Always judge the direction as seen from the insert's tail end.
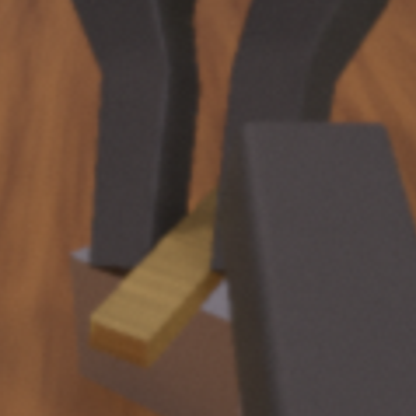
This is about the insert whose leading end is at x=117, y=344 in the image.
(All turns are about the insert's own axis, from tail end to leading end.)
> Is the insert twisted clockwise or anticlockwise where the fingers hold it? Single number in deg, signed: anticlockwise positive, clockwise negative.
19
